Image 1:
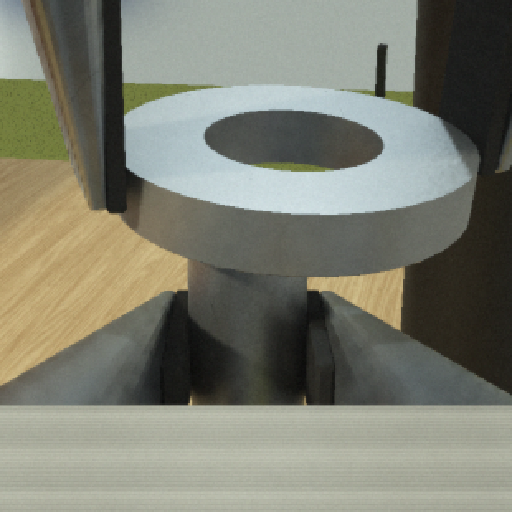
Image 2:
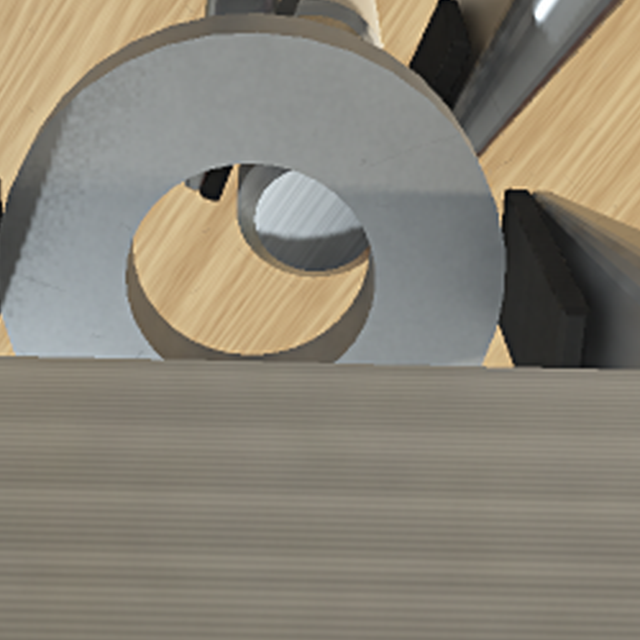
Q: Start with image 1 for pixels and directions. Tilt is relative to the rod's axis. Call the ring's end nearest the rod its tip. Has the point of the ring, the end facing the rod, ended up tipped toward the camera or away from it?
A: Away from it
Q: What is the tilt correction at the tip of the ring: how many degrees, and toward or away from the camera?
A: 8.6° toward the camera
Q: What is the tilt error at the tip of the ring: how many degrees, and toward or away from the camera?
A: 8.6° away from the camera
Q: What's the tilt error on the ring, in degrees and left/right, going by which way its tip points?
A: 2.6° left
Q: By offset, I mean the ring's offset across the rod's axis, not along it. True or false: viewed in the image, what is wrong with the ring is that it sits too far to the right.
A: True
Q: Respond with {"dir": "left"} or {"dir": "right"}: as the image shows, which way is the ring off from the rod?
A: {"dir": "right"}
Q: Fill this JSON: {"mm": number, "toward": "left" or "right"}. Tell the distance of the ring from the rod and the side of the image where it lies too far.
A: {"mm": 6, "toward": "right"}
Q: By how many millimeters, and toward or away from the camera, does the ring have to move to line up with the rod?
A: 4 mm toward the camera.
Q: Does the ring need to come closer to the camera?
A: Yes.
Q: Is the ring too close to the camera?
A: No.
